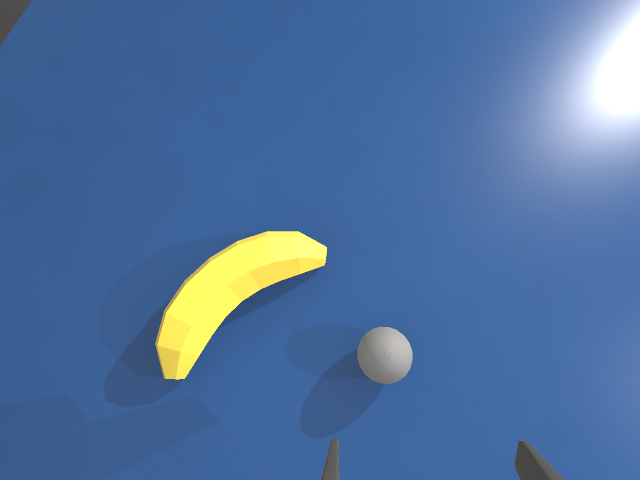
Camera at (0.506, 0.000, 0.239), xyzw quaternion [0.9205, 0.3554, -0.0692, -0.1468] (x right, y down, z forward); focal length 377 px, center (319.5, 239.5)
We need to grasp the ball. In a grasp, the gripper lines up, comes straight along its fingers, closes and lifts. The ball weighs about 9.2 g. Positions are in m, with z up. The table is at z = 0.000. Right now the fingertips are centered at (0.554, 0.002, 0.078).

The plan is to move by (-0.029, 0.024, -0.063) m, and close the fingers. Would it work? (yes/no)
yes

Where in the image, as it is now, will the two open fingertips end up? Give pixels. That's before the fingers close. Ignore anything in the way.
(325, 354) and (443, 355)

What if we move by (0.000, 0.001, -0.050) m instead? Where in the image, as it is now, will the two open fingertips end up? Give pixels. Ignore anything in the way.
(337, 427) and (471, 429)

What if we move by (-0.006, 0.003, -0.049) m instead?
(330, 416) and (463, 418)

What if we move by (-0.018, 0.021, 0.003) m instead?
(338, 372) and (509, 374)

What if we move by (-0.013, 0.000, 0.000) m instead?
(312, 424) and (486, 426)
